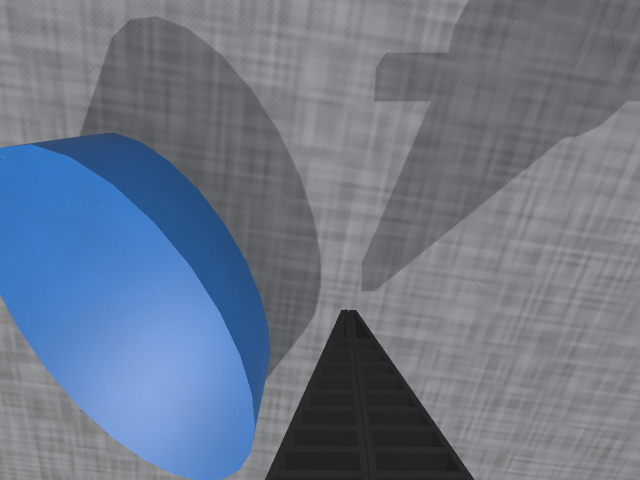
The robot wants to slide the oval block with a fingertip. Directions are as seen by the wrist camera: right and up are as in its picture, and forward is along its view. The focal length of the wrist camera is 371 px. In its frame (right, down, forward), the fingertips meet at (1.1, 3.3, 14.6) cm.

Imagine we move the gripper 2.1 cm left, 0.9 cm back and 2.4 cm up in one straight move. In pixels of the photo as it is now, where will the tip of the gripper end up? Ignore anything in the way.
(293, 264)

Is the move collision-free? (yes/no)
yes
